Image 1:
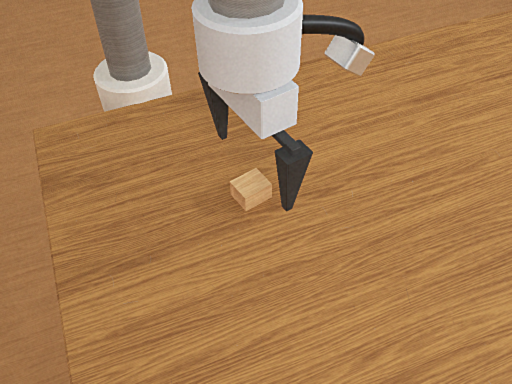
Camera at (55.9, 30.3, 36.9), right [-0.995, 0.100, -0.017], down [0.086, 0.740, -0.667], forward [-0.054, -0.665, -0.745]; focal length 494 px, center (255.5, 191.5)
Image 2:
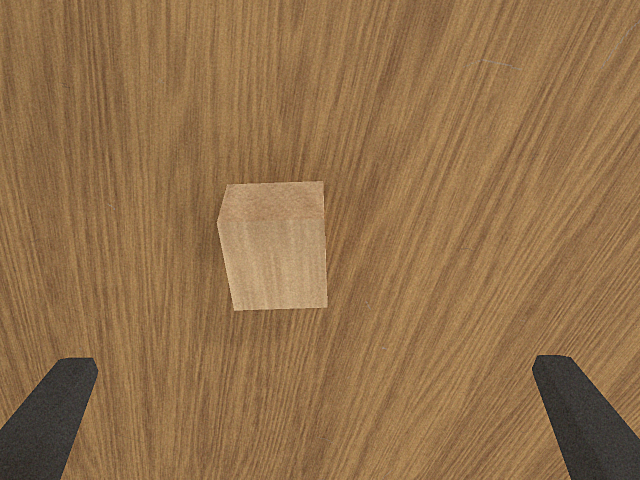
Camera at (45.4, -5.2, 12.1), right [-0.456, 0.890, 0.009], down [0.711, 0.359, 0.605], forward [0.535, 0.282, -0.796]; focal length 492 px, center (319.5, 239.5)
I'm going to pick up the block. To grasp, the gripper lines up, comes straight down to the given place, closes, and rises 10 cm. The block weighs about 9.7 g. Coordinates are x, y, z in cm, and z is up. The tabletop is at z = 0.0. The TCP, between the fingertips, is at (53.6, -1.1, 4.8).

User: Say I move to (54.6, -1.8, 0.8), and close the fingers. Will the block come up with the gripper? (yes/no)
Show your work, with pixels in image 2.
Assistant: Open fingertips: (110, 271) and (444, 270)
Their height above the table: 0.8 cm
Way in: clear.
The fingers overlap it by 1.1 cm from their tips.
Width at the pads: 2.7 cm
Once gripped, the pads press on it head-on.
Weight: about 9.7 g
Center of mass: (278, 246), 1.0 cm horizontally from the middle of where it's gripped
The pads can hold that.
Answer: yes

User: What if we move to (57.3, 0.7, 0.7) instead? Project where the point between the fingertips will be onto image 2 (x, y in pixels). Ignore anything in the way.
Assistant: (314, 344)

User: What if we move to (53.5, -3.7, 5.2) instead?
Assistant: (206, 342)

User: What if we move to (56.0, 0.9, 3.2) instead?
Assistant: (339, 385)

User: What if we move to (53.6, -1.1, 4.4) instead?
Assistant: (315, 349)

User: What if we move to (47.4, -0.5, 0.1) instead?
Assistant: (450, 67)

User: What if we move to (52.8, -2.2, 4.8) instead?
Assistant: (284, 327)

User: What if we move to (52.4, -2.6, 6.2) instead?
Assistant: (274, 362)

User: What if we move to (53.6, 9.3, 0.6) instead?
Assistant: (575, 352)
